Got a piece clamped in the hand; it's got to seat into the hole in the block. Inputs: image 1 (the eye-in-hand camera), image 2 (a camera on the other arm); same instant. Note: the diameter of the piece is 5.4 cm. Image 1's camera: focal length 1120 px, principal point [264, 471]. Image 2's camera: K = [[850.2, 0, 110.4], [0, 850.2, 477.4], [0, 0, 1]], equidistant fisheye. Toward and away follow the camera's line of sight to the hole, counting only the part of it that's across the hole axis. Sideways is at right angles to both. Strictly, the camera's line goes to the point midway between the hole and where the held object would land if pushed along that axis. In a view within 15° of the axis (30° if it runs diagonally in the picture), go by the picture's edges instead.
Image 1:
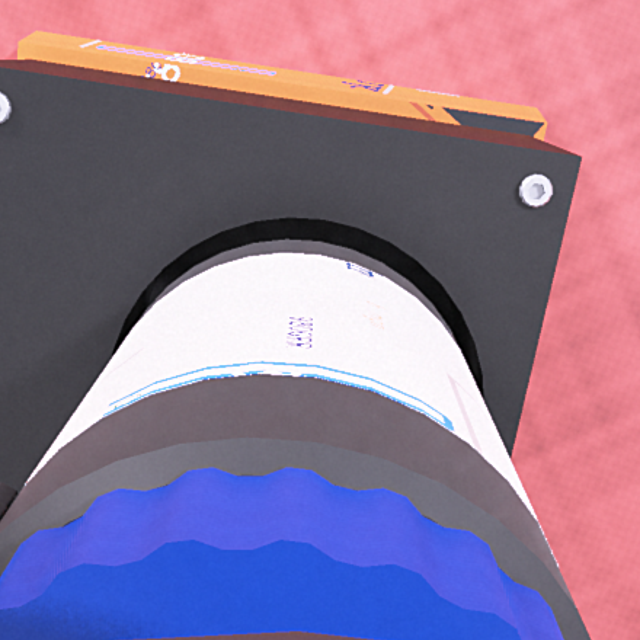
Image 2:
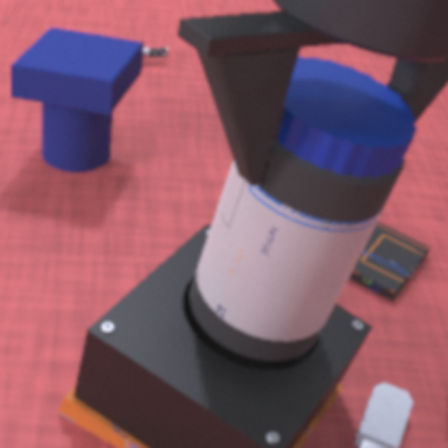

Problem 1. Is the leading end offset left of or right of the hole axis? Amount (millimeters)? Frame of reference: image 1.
0.3 mm left

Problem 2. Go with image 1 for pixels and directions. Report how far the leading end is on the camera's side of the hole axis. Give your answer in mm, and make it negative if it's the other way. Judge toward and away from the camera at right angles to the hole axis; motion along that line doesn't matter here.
-0.5

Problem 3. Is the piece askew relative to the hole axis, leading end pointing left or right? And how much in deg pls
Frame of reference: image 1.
0 degrees
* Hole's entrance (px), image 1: [293, 408]
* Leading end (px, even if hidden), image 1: [291, 416]
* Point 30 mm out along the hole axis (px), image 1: [288, 478]
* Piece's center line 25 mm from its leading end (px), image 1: [286, 474]
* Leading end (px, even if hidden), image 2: [254, 311]
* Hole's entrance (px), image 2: [252, 314]
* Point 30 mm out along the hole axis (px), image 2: [274, 261]
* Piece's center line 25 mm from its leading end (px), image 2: [273, 267]
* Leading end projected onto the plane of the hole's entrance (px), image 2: [252, 315]
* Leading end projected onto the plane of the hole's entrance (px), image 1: [291, 411]
